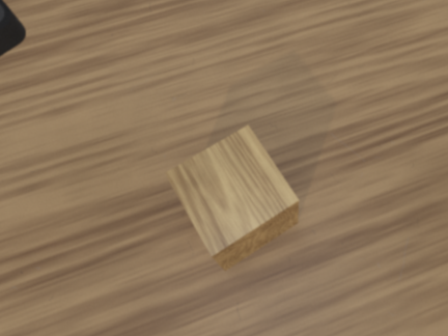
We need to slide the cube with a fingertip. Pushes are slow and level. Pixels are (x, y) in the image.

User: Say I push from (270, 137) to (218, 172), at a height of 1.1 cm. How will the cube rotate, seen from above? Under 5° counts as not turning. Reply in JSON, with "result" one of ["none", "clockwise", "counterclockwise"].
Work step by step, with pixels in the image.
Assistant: In the image, it goes mostly left.
The center of mass is at (236, 199). Projected to the push's height, it's at (239, 207).
The push's line passes above the center of mass.
Pushing left, above the center of mass, turns it counterclockwise.
Answer: {"result": "counterclockwise"}
